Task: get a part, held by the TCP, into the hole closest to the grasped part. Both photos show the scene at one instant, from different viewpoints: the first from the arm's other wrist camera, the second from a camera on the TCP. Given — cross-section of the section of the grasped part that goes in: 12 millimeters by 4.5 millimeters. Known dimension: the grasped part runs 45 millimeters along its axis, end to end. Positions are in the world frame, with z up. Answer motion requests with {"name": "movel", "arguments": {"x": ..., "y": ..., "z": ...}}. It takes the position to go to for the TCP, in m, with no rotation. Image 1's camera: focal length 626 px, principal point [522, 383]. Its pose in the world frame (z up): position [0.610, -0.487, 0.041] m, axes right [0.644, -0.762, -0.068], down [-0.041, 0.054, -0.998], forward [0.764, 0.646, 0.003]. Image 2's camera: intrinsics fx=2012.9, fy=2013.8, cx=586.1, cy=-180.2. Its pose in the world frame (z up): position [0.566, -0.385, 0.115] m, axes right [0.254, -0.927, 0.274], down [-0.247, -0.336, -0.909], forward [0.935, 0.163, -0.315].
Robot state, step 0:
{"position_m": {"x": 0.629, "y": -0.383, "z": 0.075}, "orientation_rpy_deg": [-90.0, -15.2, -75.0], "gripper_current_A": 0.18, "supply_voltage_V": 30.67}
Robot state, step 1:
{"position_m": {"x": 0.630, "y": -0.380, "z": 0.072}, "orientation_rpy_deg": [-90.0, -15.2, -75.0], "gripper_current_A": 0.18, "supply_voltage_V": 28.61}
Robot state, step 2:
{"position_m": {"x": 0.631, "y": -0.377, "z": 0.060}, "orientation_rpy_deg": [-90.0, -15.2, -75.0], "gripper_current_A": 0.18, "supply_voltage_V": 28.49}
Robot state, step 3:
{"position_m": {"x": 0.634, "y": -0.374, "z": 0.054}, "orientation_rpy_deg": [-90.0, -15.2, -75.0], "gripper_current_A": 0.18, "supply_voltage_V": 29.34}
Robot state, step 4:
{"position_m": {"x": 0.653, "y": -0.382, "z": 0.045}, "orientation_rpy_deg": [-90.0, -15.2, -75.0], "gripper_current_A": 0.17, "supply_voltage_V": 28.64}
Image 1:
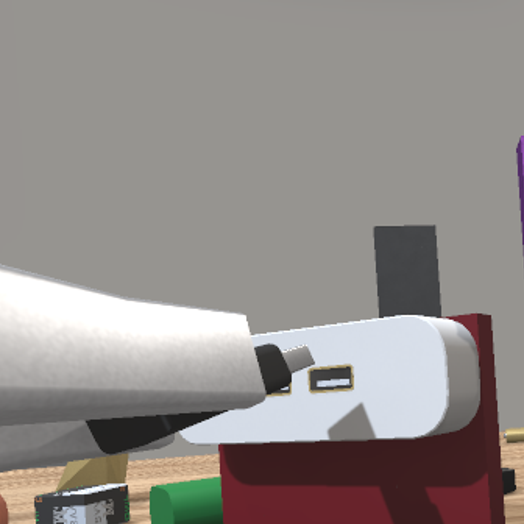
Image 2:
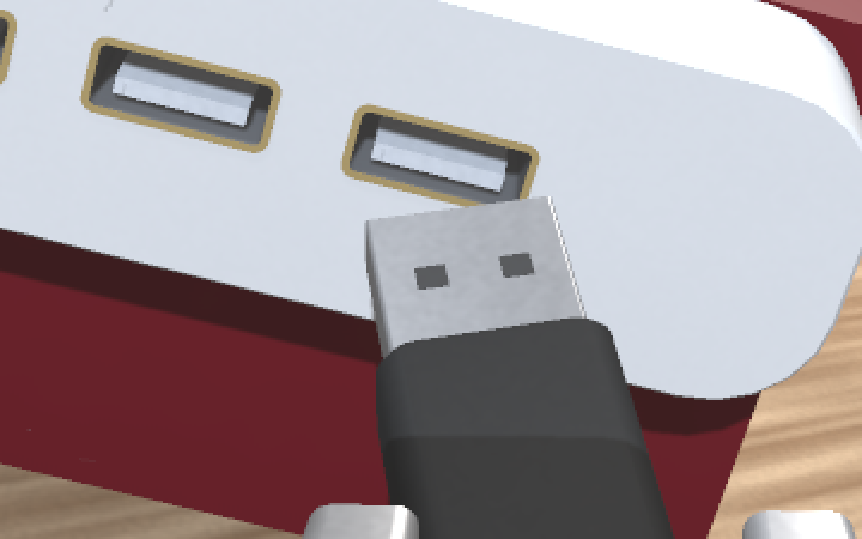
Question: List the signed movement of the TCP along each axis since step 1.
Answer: {"x": 0.023, "y": -0.002, "z": -0.027}
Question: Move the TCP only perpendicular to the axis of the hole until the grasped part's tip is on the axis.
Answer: {"name": "movel", "arguments": {"x": 0.653, "y": -0.381, "z": 0.042}}
